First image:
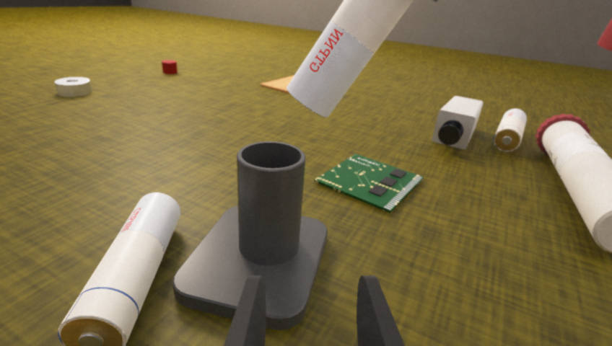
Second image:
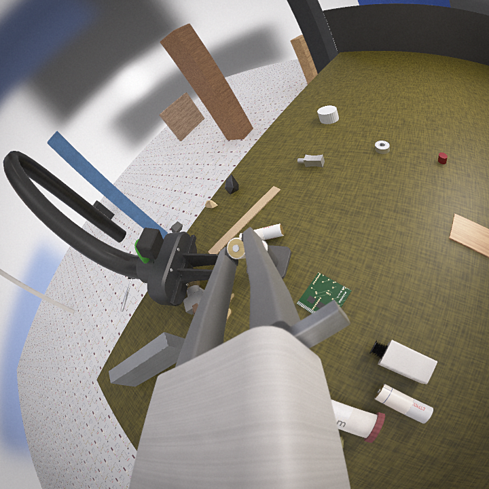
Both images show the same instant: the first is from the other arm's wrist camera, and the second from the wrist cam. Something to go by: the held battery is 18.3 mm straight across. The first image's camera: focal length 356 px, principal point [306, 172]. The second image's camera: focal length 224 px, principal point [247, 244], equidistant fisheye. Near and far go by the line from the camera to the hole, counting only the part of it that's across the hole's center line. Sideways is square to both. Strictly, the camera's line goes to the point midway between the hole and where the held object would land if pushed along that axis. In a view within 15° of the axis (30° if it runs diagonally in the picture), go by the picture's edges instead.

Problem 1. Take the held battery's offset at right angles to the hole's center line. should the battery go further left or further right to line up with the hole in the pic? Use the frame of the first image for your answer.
further left

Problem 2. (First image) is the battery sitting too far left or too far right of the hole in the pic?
too far right

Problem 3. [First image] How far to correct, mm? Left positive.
11.8 mm

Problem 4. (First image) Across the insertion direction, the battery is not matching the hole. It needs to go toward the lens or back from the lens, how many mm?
Toward the lens, 10.3 mm.

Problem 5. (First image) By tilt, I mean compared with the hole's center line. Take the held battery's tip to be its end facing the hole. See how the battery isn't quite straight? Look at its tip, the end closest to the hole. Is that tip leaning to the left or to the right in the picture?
Left

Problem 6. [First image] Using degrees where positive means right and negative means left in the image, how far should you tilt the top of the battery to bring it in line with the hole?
-30.8°

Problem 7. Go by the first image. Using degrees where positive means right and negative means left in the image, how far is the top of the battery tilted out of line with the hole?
30.8°

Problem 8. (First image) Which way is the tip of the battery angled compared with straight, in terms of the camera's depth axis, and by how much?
Toward the camera, 3.6°
